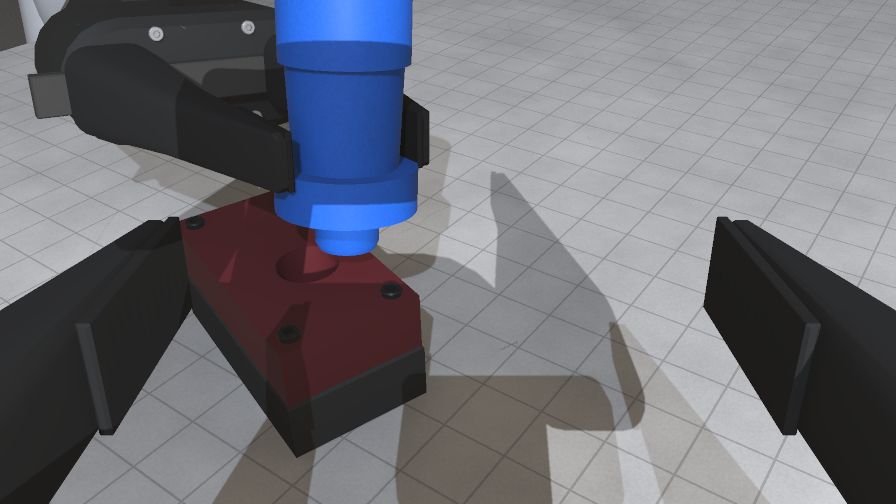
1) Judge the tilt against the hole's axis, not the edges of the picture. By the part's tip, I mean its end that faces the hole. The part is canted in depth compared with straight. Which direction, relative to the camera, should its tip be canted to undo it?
Away from the camera
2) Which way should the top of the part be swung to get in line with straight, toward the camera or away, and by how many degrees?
Toward the camera, 12°
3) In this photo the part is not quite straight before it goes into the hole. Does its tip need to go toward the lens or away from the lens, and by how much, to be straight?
Away from the lens, 12°
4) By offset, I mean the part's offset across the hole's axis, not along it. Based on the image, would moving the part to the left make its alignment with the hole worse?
No
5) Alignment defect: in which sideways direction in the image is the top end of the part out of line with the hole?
Right
